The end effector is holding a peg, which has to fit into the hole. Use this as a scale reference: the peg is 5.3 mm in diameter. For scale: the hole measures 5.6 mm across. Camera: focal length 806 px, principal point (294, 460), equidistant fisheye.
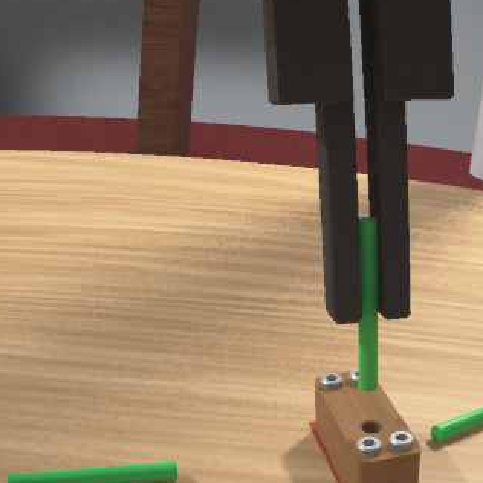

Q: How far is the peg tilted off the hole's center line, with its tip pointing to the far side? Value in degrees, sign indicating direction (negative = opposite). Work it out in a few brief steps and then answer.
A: If it were straight, the peg would be seen about 59° from end-on
It's seen about 65° from end-on
Its tail end leans 65 - 59 = 6° to the far side, so its tip points to the near side
Final answer: -6
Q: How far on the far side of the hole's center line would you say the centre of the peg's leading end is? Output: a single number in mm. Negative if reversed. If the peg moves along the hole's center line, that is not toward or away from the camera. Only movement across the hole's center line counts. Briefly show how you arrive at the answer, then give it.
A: Tip at (368, 387), hole at (371, 426)
Gap along the axis ≈ 10.4 mm
Pushed straight in, it lands at (367, 419)
Its miss has a component of 7.2 px to the far side
Scale that way ≈ 1.96 px/mm
Offset = 7.2 / 1.96 = 3.7 mm
Final answer: +3.7
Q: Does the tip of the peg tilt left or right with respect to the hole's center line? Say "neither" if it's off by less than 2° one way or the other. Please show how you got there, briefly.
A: Tip at (368, 387)
30 mm back along its center line: (367, 283)
If it were straight, that would be at (369, 287)
The difference has a component of 2.4 px left
At about 3.88 px/mm, that's 2.4 / 3.88 = 0.6 mm
Its tail end leans asin(0.6 / 30) = 1° that way, so its tip points right
Final answer: neither
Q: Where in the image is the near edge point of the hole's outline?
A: (371, 432)
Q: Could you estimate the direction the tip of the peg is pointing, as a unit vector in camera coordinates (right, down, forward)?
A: [0.04, 0.86, 0.50]
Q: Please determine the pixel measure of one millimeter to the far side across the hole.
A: 2.0
